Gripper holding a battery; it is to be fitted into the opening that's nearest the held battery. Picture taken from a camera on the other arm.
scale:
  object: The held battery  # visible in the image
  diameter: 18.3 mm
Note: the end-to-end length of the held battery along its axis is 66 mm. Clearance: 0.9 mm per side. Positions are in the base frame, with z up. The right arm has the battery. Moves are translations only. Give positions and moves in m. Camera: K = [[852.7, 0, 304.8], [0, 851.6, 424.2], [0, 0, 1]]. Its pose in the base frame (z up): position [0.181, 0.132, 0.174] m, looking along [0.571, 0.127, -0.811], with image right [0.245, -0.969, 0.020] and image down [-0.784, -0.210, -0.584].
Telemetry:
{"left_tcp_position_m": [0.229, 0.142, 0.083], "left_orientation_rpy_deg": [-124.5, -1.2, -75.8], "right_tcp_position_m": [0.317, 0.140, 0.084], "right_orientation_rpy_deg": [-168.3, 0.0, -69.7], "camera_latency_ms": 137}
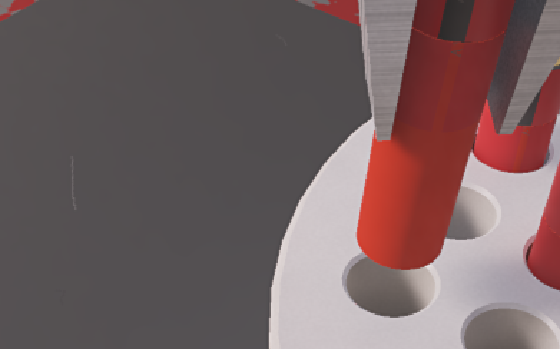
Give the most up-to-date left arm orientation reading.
[-124.5, -1.2, -75.8]
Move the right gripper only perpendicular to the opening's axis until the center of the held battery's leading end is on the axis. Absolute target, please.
[0.318, 0.141, 0.084]
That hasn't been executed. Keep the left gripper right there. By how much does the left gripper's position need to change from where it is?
[0.000, 0.000, 0.000]
